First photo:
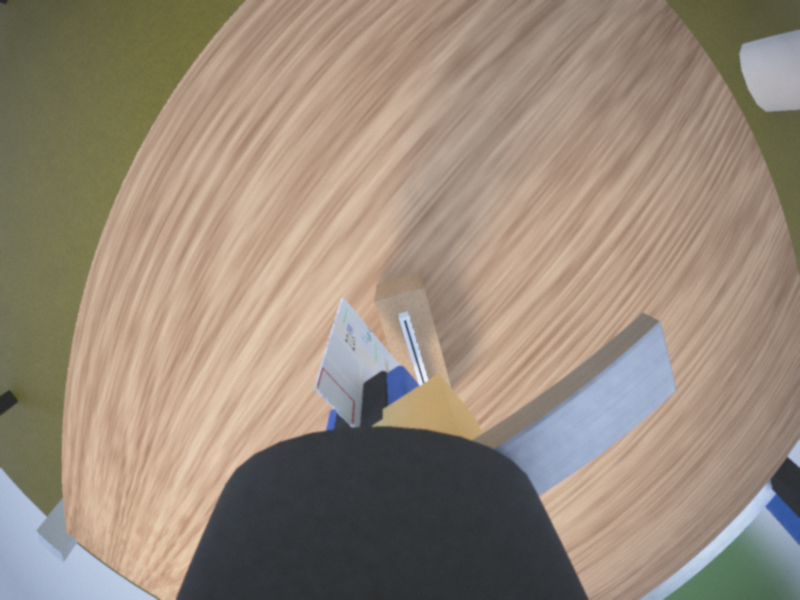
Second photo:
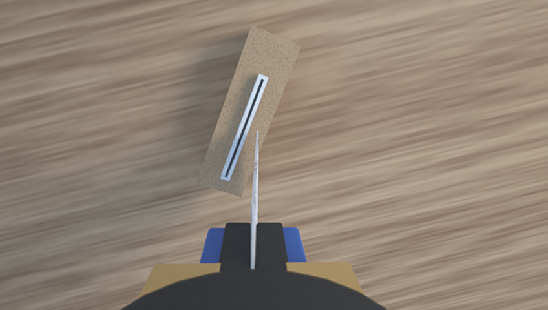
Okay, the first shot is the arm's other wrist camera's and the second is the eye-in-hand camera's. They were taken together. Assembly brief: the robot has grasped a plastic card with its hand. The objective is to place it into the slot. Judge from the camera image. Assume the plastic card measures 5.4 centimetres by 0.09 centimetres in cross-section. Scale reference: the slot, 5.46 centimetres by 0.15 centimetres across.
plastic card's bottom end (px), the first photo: [376, 338]

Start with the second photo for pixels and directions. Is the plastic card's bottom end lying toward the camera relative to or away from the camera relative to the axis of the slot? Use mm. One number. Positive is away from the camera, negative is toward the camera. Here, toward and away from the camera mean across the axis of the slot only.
26.9

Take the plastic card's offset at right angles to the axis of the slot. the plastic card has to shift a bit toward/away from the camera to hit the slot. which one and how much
toward, 26.9 mm
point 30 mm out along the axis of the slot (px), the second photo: [242, 146]

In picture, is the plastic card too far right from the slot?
Yes

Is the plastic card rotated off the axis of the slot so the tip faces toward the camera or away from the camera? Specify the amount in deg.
away, 1°
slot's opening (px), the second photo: [243, 130]
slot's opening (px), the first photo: [418, 367]

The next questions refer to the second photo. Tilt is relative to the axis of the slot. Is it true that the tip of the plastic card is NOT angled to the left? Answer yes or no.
yes

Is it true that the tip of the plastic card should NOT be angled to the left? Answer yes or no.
no
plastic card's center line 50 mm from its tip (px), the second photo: [255, 227]
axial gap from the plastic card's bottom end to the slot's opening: 2.1 mm
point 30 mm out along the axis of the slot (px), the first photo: [424, 397]
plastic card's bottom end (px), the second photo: [257, 180]
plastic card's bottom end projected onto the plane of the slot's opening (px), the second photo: [257, 178]
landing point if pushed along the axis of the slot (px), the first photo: [376, 337]

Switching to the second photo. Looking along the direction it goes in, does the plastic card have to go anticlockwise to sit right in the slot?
No

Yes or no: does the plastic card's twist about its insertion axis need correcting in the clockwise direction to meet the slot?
Yes
